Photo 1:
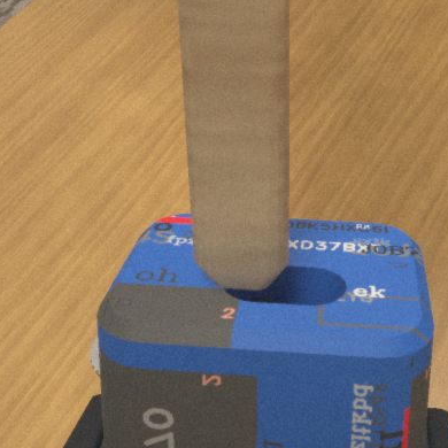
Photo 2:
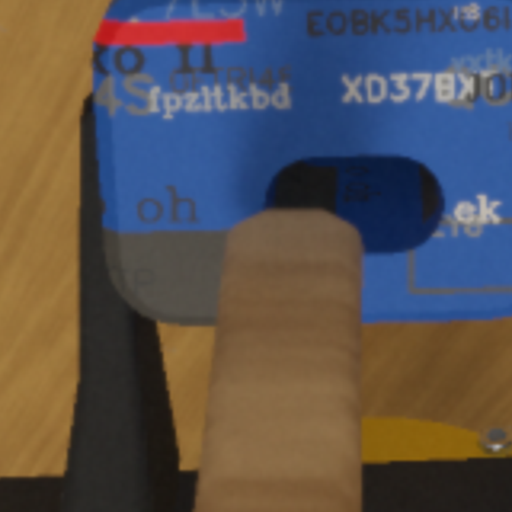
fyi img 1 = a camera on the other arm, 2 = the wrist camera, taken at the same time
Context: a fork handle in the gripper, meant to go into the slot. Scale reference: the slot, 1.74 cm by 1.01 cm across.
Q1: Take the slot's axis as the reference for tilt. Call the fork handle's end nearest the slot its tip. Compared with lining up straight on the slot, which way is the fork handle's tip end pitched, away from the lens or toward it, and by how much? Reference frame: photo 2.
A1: Toward the lens, 9°
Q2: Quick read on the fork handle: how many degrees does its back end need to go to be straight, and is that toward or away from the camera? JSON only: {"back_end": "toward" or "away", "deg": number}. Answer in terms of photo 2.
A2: {"back_end": "toward", "deg": 9}
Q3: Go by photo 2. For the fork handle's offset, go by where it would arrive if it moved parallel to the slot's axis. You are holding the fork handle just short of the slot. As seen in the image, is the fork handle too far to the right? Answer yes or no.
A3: No
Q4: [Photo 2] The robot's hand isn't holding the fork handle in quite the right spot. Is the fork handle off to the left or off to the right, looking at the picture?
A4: It's off to the left.
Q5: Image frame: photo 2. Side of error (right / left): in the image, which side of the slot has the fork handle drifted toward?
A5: Left
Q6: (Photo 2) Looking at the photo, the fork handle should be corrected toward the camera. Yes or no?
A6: Yes
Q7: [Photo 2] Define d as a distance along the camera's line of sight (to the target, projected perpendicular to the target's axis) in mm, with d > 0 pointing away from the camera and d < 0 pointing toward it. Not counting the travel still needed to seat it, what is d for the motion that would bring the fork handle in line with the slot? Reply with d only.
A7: -2.0
